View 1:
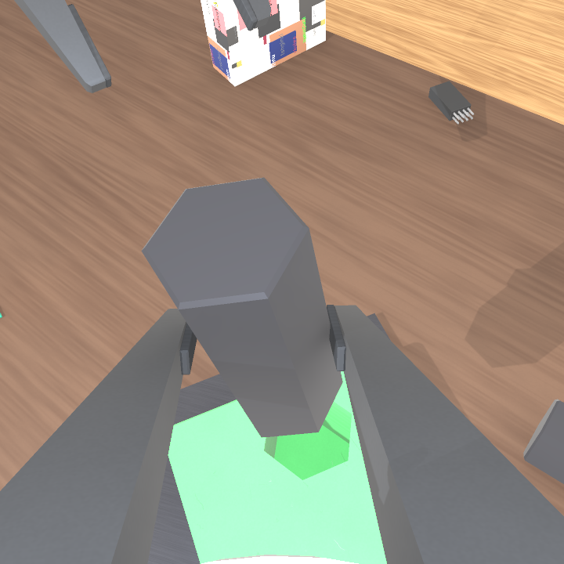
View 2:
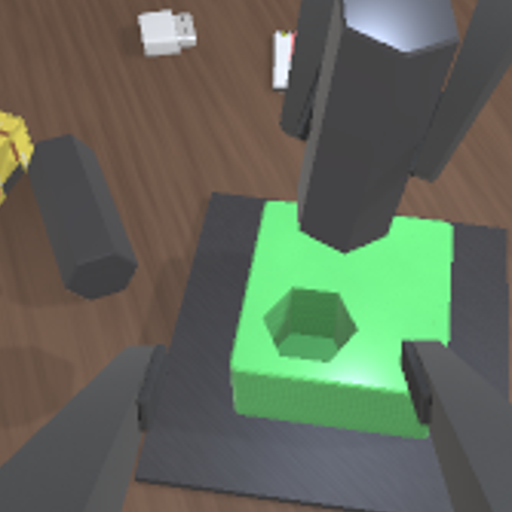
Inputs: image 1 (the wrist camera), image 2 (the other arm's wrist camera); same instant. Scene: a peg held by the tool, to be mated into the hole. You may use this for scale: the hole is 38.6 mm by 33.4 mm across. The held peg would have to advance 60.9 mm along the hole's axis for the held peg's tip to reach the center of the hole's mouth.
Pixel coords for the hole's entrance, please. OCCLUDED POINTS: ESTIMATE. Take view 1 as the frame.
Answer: (308, 432)
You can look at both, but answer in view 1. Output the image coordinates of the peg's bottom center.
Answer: (288, 389)
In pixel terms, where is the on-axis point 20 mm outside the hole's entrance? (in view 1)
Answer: (306, 413)
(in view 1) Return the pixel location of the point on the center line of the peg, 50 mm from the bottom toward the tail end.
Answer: (254, 312)
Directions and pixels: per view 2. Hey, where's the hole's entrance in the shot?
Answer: (310, 323)
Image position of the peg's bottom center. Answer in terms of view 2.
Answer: (341, 215)
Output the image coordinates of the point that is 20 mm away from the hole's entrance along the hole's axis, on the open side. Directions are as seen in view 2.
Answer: (312, 295)
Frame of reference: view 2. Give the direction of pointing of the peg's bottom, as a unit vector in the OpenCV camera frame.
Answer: [-0.15, 0.53, 0.83]
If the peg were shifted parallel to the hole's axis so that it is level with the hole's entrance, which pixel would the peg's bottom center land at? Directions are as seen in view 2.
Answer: (330, 313)
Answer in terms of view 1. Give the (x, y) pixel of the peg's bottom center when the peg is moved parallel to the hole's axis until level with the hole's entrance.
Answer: (297, 453)
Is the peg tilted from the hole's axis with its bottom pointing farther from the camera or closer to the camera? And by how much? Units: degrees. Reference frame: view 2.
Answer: 0°
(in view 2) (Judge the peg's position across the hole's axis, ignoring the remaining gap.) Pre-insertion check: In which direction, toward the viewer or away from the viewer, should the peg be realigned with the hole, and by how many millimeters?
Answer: Toward the viewer, 5.7 mm
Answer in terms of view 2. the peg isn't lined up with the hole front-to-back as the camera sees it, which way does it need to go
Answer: forward, toward the camera
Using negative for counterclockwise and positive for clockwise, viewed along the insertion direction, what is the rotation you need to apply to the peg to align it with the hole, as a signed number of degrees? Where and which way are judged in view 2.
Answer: -20°
